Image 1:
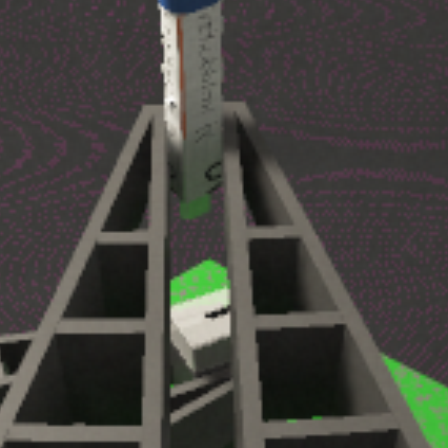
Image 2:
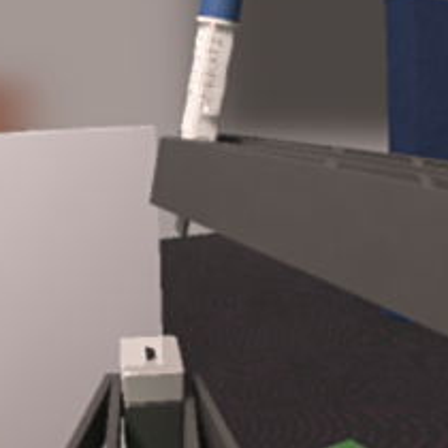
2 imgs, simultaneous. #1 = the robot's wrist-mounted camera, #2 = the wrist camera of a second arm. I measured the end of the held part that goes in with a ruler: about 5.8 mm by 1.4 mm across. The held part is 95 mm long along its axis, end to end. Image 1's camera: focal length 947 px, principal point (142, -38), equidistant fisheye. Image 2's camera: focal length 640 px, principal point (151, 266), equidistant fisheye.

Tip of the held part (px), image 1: (197, 213)
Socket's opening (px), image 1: (220, 312)
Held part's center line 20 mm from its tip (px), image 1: (194, 117)
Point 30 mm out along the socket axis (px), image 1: (214, 177)
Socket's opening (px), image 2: (150, 353)
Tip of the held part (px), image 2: (181, 233)
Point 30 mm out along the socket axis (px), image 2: (148, 218)
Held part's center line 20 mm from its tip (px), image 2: (199, 131)
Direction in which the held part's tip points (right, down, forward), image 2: [-0.15, 0.92, 0.36]
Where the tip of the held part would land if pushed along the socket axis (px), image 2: (180, 364)
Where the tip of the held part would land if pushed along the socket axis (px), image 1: (205, 341)

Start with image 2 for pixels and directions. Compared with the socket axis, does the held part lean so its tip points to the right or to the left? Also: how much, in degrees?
10° left

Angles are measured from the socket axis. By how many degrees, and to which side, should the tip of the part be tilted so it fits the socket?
10° to the right

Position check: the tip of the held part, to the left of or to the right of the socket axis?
Right

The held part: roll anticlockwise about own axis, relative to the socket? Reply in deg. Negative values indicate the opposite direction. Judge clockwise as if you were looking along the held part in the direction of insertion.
7

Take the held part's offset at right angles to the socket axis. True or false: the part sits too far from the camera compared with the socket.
False

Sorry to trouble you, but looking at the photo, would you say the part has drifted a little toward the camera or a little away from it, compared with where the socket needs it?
toward
